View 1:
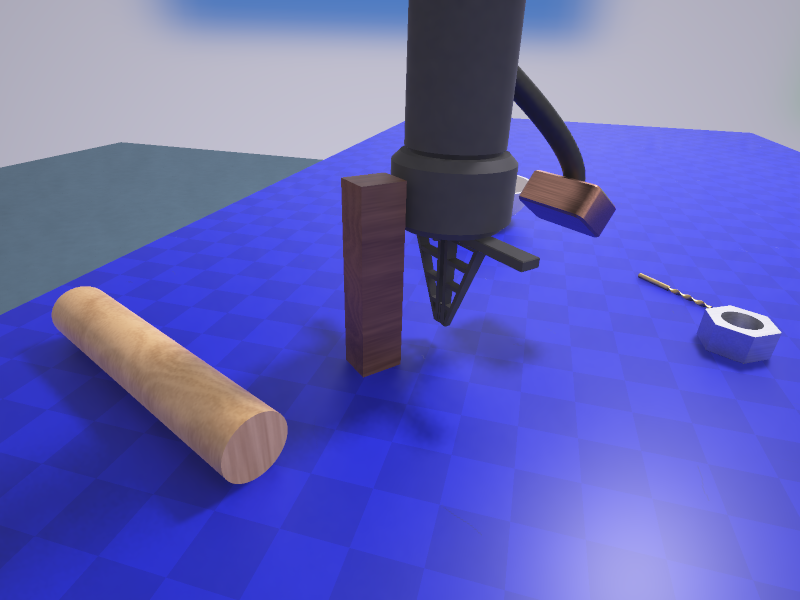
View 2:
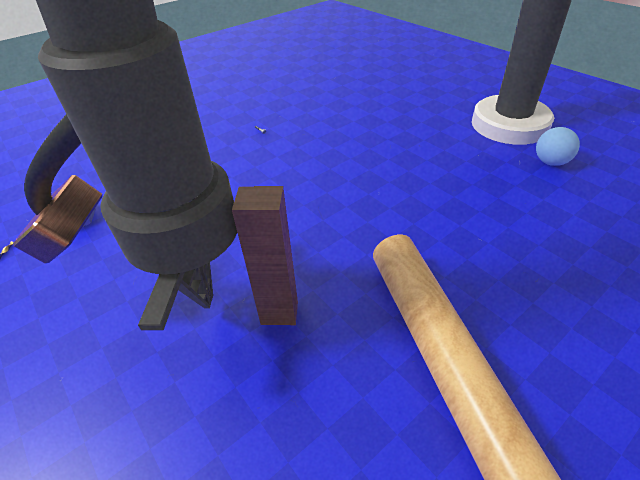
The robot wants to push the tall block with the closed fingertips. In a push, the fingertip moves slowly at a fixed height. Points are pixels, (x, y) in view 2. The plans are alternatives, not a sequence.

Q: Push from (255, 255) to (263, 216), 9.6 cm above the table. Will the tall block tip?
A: Yes.

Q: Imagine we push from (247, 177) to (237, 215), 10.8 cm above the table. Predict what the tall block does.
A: It starts to tip over.
